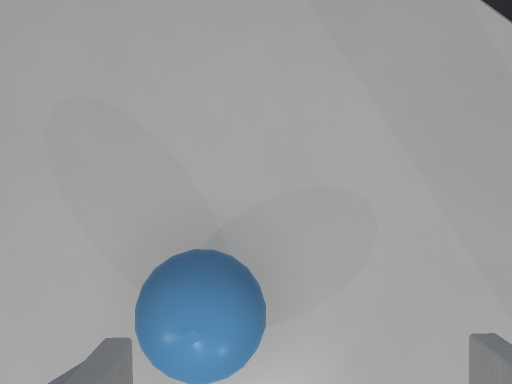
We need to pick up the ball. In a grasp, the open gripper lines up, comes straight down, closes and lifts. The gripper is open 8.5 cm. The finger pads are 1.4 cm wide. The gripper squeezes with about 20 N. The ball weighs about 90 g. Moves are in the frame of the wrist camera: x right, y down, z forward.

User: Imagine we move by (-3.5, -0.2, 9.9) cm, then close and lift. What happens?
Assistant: It slips out of the fingers as they lift.
